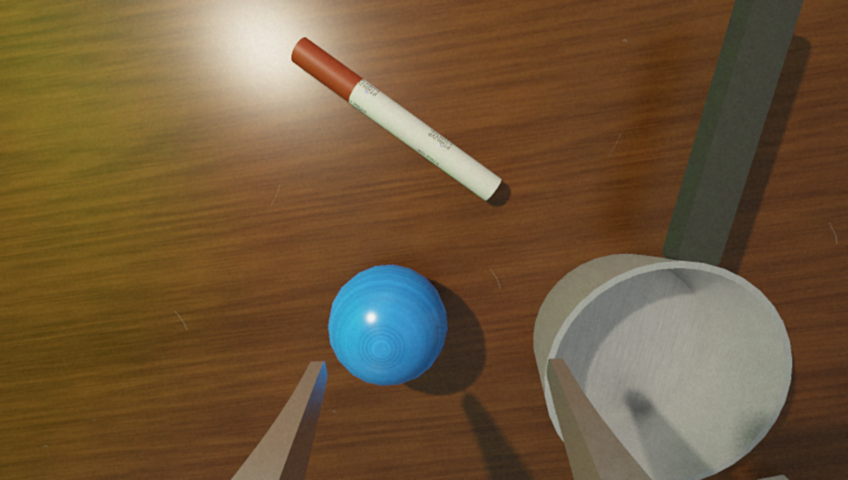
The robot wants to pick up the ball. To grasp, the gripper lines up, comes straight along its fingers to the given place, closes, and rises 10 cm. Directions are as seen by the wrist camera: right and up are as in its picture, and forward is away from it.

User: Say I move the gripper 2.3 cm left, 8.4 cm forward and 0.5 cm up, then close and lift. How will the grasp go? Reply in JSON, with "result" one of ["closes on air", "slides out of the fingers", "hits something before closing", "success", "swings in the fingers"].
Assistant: {"result": "success"}

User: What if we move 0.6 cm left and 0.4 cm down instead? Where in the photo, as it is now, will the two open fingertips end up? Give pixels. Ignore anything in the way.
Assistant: [310, 379] and [531, 376]

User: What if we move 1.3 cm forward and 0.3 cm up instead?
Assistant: [333, 351] and [537, 349]

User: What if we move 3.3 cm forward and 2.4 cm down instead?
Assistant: [343, 395] and [525, 394]
